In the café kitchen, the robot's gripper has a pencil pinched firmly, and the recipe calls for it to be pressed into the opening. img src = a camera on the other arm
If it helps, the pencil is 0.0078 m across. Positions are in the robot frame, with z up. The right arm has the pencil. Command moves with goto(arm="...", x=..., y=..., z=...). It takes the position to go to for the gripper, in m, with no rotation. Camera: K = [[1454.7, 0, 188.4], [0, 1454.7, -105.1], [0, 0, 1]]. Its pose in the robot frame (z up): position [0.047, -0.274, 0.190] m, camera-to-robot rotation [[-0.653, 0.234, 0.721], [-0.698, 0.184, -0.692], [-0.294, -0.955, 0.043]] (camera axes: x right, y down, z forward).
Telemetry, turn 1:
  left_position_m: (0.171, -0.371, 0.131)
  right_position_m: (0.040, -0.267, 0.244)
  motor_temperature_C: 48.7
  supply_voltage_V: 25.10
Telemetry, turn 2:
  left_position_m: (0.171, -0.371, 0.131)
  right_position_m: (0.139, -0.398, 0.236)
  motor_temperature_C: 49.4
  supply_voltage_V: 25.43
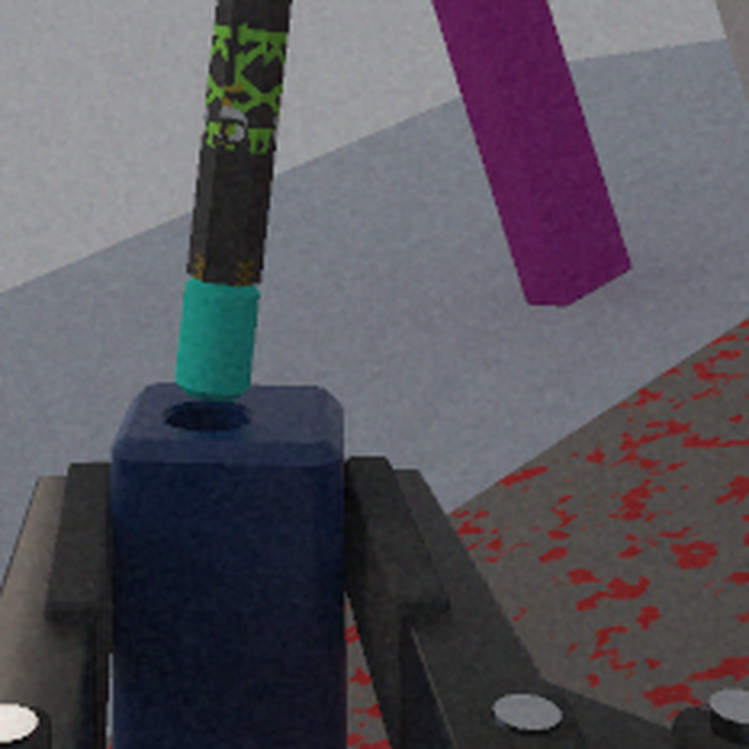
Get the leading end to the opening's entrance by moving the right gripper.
goto(arm="right", x=0.139, y=-0.396, z=0.234)
